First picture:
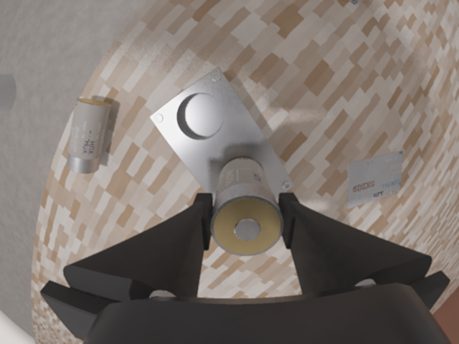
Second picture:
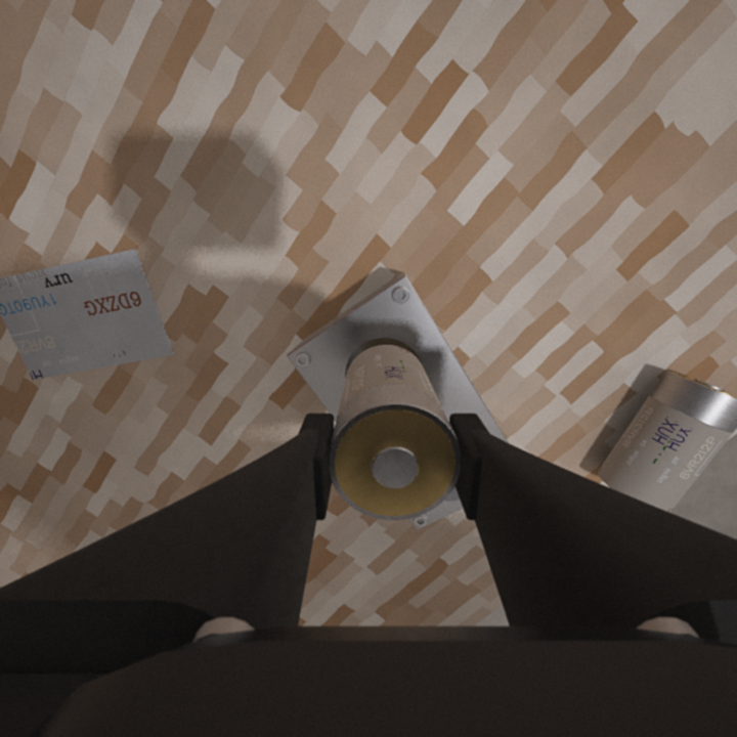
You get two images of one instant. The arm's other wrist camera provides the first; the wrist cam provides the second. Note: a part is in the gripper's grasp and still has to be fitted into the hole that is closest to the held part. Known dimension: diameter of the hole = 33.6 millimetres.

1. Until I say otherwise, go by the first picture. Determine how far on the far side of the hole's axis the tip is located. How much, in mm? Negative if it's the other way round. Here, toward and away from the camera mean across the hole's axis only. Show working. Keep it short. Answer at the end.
The first picture: tip at (242, 180), hole at (242, 177)
The second picture: tip at (385, 384), hole at (384, 376)
Let g be the gap along the axis, d the offset away from the first picture's camera, and s the offset to the right in the first picture
s ≈ -0.7 mm
In the first picture it looks 2.1 mm out along the axis: 0.35 g + 0.94 d + 0.01 s = 2.1
In the second picture it looks 3.1 mm out along the axis: 0.31 g - 0.89 d + 0.33 s = 3.1
Solving: g = 8.3 mm, d = -0.9 mm
Answer: -0.9

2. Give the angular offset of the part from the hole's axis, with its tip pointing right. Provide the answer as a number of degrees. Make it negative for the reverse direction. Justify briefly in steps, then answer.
Tip at (242, 180)
50 mm back along its center line: (246, 216)
If it were straight, that would be at (252, 216)
The difference has a component of 6.3 px left
At about 2.06 px/mm, that's 6.3 / 2.06 = 3.1 mm
Its rear end leans asin(3.1 / 50) = 4° that way, so its tip points right
Answer: 4

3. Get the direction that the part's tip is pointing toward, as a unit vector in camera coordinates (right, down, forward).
[0.00, -0.31, 0.95]

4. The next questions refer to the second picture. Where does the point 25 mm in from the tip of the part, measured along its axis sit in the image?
(388, 408)

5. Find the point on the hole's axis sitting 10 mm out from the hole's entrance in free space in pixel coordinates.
(383, 384)

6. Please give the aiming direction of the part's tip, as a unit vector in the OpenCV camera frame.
[0.00, -0.31, 0.95]

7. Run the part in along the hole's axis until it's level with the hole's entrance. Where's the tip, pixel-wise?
(386, 377)

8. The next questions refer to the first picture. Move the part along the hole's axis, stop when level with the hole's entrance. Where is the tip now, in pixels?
(241, 176)
